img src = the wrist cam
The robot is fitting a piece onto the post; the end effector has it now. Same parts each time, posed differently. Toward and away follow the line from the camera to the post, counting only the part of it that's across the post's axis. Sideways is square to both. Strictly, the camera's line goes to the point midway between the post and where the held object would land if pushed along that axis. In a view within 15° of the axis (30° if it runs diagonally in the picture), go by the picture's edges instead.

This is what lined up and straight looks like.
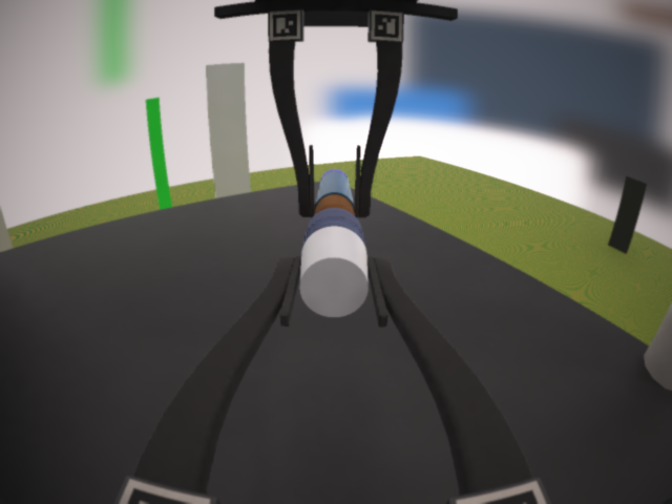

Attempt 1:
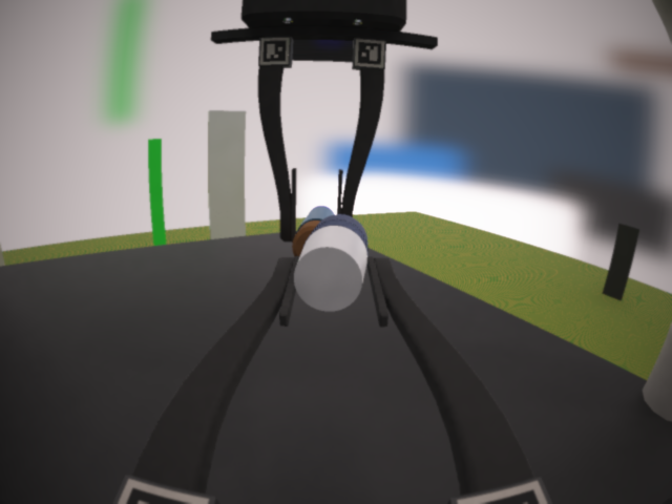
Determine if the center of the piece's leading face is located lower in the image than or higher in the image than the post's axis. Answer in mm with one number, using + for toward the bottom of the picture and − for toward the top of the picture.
-5.2
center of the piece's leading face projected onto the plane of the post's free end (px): (339, 238)
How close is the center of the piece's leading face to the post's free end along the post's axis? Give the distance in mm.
Unclear when looking along the axis: probably 8 to 26 mm. A side view would settle it.

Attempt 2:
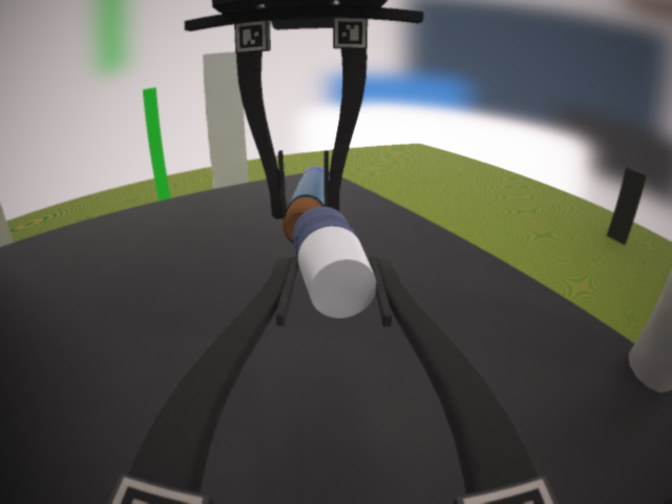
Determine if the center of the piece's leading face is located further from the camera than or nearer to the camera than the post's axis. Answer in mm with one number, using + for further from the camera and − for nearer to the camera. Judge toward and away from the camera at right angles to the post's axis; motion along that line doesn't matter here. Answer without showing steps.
-7.6
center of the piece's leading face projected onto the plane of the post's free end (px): (323, 218)
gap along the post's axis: 22.4 mm

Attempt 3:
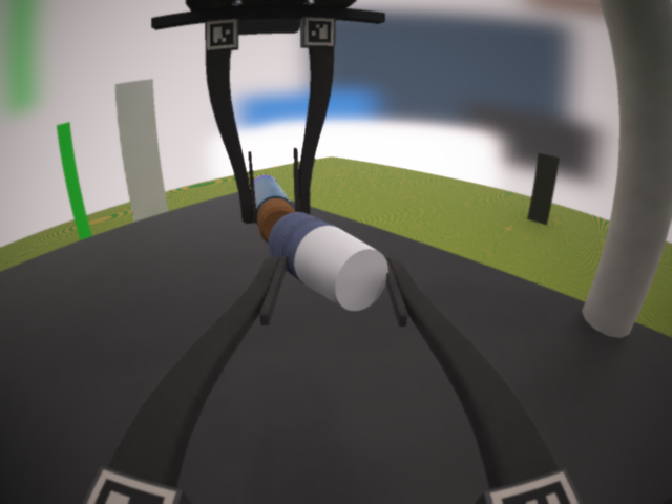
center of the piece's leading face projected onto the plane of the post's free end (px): (288, 226)
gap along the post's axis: 23.9 mm

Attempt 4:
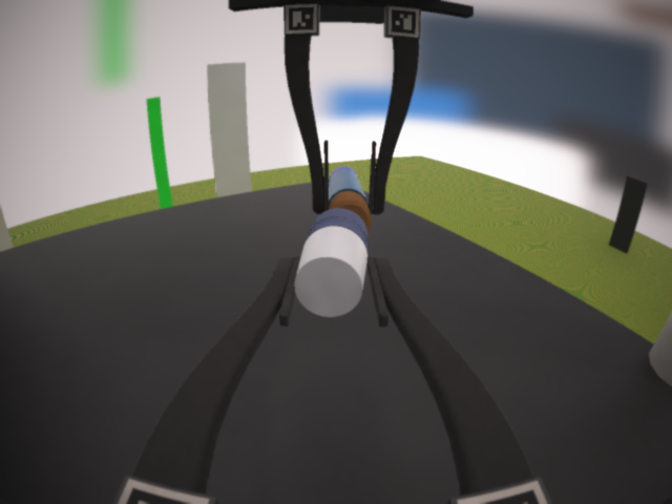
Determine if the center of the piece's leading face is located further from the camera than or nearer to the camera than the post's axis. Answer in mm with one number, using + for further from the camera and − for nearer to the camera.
2.2
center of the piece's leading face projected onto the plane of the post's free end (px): (338, 226)
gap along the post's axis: 13.8 mm

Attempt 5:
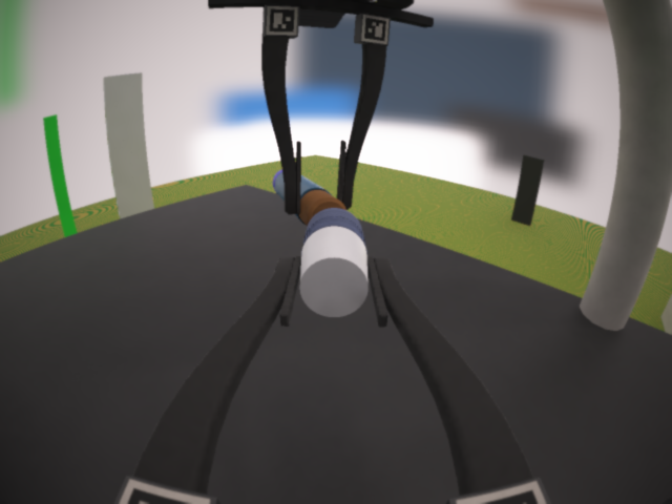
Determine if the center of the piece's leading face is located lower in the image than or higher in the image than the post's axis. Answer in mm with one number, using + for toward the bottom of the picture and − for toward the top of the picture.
2.4
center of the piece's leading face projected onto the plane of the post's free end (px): (322, 223)
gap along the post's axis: 20.8 mm

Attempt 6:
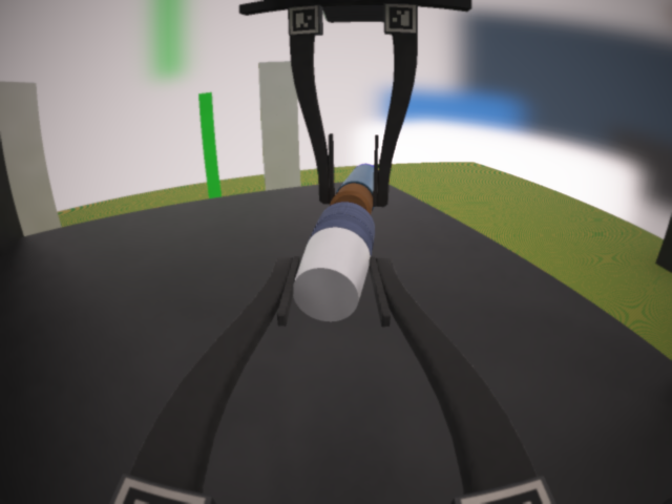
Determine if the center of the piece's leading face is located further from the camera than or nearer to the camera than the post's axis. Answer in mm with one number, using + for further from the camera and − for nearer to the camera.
1.8
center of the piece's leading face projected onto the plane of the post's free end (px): (351, 216)
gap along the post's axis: 22.3 mm

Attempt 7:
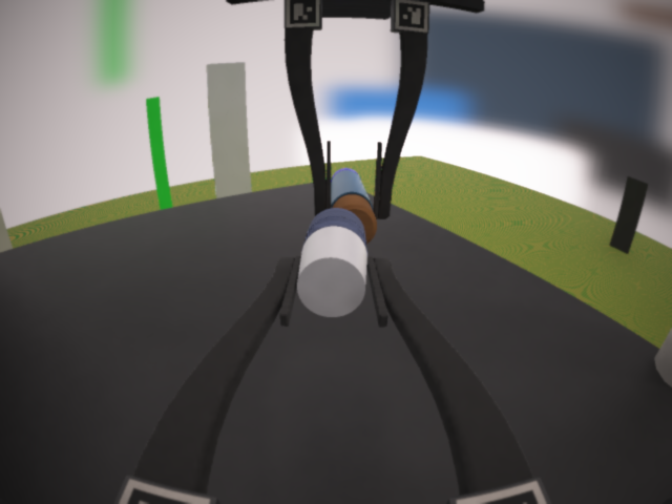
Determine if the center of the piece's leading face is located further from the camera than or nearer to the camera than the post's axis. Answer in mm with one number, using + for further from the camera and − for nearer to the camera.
1.9
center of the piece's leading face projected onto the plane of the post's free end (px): (336, 233)
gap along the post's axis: 3.3 mm
